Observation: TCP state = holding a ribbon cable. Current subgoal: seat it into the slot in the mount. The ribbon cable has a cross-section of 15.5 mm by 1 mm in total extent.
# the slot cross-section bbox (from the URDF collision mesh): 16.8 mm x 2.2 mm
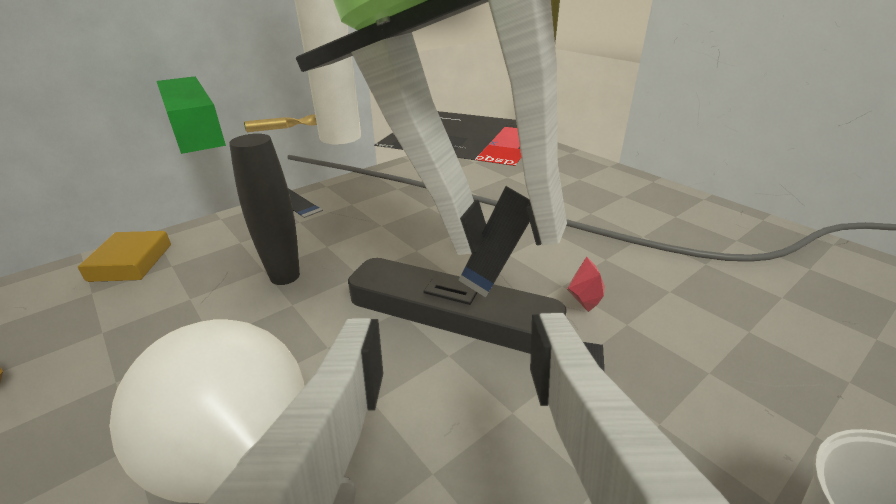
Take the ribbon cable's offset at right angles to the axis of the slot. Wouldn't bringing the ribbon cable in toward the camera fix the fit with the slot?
No

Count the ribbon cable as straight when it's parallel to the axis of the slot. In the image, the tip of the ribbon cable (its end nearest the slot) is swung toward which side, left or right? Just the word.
left

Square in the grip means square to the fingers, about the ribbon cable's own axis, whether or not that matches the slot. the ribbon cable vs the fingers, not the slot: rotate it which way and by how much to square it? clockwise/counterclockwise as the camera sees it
counterclockwise, 7°

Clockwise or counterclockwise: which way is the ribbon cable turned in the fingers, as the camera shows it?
clockwise

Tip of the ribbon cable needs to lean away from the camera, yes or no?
No

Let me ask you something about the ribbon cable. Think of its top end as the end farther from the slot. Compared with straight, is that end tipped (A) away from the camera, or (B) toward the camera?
B

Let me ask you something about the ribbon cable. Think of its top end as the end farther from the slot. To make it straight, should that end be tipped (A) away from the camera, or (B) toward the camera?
A

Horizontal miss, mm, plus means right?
10.7 mm
